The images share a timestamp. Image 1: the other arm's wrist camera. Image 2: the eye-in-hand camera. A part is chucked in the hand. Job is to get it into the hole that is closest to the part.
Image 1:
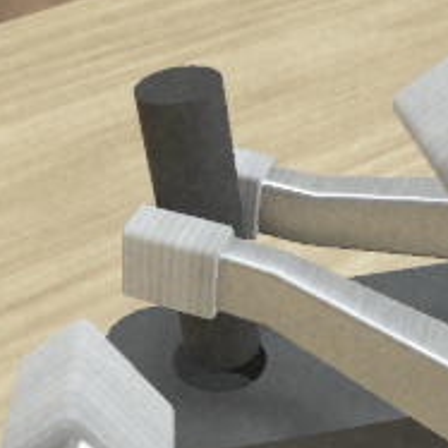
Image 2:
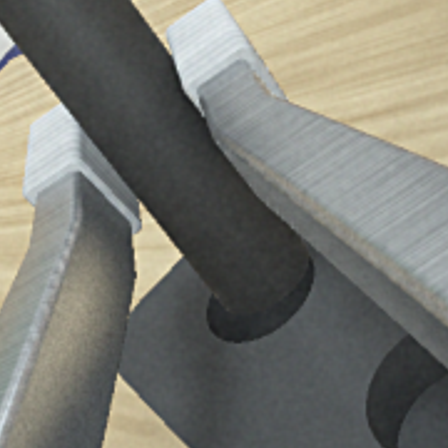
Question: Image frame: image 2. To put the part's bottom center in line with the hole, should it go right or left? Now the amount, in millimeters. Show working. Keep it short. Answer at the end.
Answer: Bottom at (264, 276), hole at (258, 291)
Gap along the axis ≈ 2.1 mm
Pushed straight in, it lands at (271, 284)
Its miss has a component of 13.9 px right
Scale that way ≈ 6.48 px/mm
Offset = 13.9 / 6.48 = 2.1 mm
So: 2.1 mm left
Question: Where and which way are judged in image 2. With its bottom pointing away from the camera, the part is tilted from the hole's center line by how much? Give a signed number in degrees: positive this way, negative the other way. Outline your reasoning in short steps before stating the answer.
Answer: If it were straight, the part would be seen about 51° from end-on
It's seen about 57° from end-on
Its top leans 57 - 51 = 6° away from the camera, so its bottom points towards the camera
So: -6
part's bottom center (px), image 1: (222, 344)
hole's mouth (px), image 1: (219, 359)
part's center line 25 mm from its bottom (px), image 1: (205, 243)
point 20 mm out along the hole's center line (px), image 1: (216, 282)
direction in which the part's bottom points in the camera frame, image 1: [0.16, 0.81, 0.56]
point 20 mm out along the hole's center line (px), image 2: (189, 206)
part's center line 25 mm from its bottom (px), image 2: (173, 154)
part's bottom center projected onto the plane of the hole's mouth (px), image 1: (223, 352)
